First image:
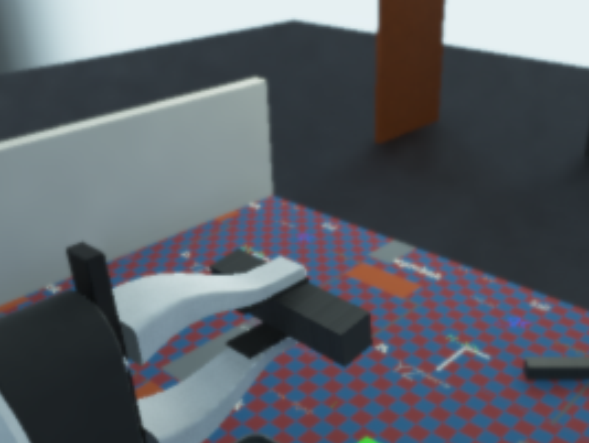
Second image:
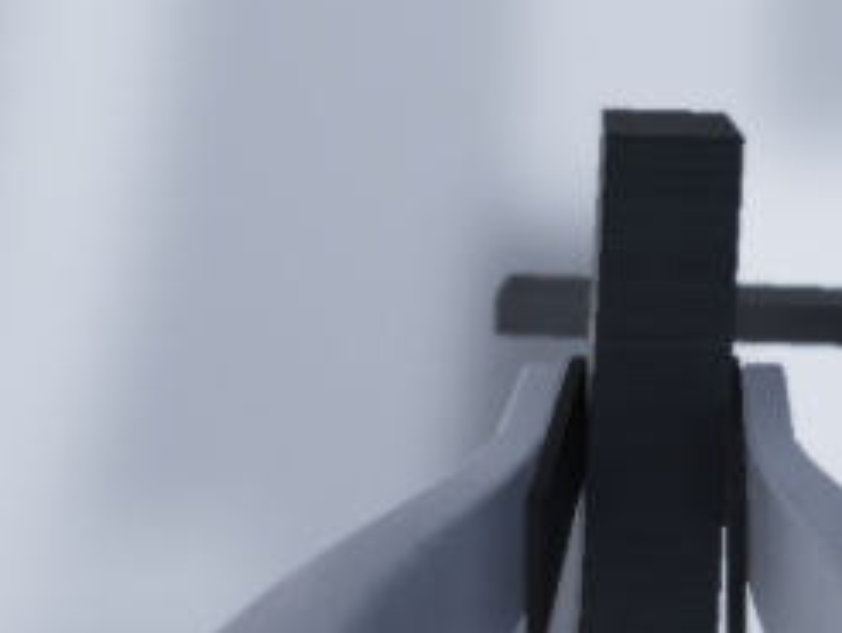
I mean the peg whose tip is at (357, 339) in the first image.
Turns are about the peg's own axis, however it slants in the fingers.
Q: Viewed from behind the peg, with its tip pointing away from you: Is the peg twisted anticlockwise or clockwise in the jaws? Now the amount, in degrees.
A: 8° clockwise
